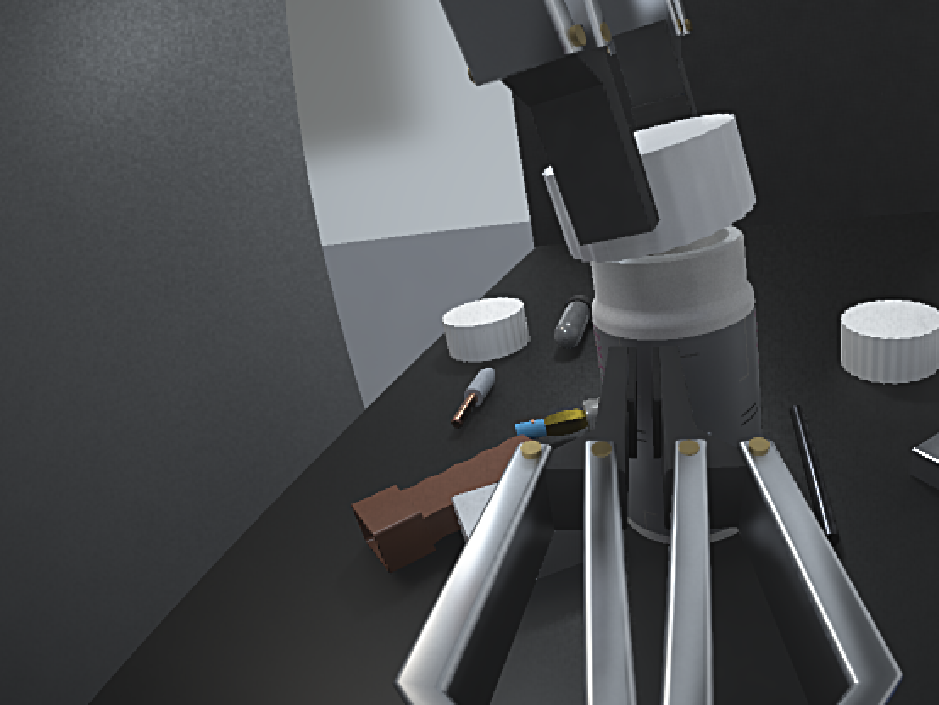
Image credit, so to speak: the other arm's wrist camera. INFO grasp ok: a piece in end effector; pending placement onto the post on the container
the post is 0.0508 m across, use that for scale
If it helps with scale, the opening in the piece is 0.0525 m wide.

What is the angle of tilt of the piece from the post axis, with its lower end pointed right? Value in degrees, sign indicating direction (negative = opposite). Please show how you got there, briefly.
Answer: Lower end at (662, 222)
20 mm back along its center line: (642, 158)
If it were straight, that would be at (654, 156)
The difference has a component of 11.8 px left
At about 3.42 px/mm, that's 11.8 / 3.42 = 3.5 mm
Its rear end leans asin(3.5 / 20) = 10° that way, so its lower end points right
Answer: 10
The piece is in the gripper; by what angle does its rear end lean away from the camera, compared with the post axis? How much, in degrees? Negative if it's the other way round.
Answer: -4
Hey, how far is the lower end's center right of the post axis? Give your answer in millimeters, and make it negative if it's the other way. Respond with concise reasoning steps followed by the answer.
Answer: Lower end at (662, 222), post at (665, 238)
Gap along the axis ≈ 8.6 mm
Pushed straight on, it lands at (665, 250)
Its miss has a component of 1.7 px left
Scale that way ≈ 3.18 px/mm
Offset = 1.7 / 3.18 = 0.5 mm
Answer: -0.5
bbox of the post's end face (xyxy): [592, 222, 739, 259]
